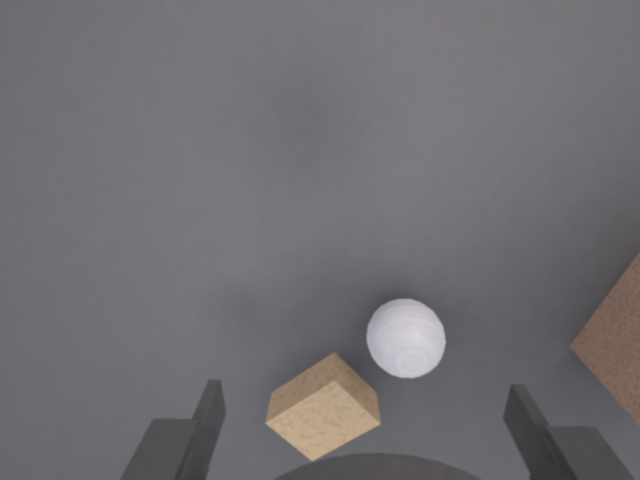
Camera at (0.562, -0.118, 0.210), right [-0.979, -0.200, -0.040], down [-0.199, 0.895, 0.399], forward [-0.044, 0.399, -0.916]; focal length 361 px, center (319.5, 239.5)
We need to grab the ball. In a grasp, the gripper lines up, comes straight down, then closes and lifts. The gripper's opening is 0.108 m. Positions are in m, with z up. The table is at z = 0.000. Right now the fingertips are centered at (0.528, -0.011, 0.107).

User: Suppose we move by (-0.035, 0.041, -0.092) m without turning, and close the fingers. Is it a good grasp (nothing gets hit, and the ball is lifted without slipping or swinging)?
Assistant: Yes.

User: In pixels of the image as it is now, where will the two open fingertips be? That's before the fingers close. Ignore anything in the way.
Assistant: (308, 341) and (471, 342)

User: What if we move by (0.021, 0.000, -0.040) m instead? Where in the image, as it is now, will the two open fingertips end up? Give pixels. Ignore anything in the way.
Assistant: (204, 323) and (426, 325)

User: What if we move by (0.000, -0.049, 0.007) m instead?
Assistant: (232, 302) and (581, 304)

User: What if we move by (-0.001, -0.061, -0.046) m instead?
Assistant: (269, 214) and (519, 213)

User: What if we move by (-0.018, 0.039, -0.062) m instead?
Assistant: (277, 366) and (462, 369)

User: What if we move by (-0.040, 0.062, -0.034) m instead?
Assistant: (302, 440) and (502, 444)

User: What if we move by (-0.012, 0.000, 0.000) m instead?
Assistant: (255, 401) and (536, 406)

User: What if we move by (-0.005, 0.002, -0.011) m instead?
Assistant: (244, 379) and (504, 383)

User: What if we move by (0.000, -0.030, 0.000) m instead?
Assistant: (232, 336) and (540, 338)
